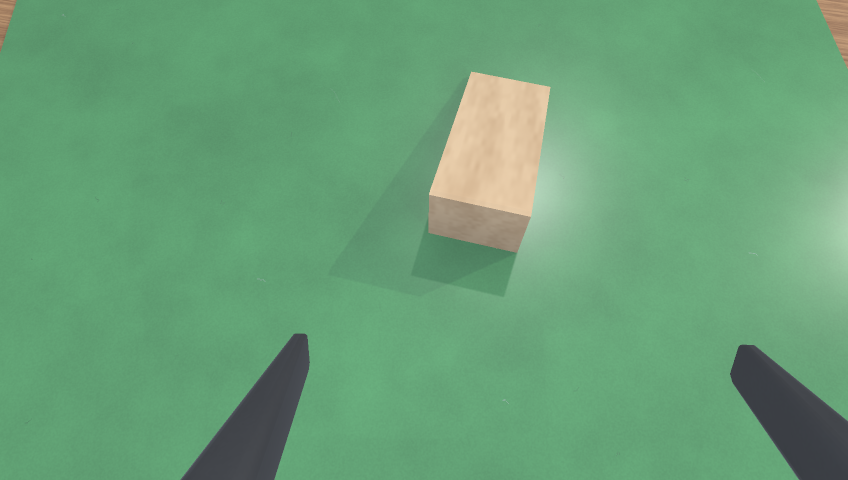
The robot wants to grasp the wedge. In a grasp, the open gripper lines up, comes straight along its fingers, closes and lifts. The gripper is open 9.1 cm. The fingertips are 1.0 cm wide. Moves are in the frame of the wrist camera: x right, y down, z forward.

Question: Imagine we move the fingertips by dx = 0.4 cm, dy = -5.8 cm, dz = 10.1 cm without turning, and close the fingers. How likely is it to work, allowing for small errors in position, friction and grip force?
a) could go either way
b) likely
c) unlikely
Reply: b

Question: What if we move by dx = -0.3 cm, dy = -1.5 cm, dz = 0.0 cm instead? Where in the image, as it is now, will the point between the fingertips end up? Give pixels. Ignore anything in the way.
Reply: (505, 286)

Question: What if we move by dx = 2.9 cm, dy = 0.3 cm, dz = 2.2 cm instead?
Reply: (618, 349)

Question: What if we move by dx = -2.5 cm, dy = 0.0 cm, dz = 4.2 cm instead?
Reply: (409, 325)

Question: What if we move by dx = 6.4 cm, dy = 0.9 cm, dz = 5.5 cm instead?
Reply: (697, 348)

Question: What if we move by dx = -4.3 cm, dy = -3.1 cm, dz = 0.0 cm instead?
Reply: (321, 211)

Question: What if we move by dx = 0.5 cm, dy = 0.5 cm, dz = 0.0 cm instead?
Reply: (545, 378)
